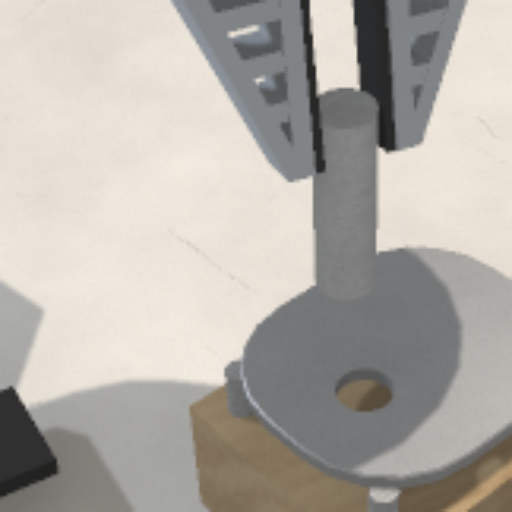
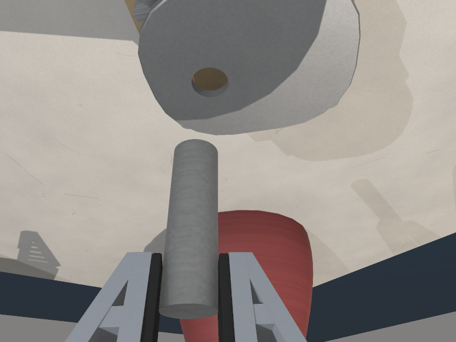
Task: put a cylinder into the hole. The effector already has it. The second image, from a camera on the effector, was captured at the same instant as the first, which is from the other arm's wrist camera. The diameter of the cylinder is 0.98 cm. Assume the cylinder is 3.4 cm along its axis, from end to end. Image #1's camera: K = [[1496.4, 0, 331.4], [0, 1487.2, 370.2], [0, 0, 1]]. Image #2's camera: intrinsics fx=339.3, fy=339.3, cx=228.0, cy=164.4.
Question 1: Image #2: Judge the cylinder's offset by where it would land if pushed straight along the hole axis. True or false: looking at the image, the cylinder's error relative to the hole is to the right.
False
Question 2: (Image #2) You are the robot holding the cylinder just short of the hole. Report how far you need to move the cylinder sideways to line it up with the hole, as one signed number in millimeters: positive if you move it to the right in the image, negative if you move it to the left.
+2.9 mm
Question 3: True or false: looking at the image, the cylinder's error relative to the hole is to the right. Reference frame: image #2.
False
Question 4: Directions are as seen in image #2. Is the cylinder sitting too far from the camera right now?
No
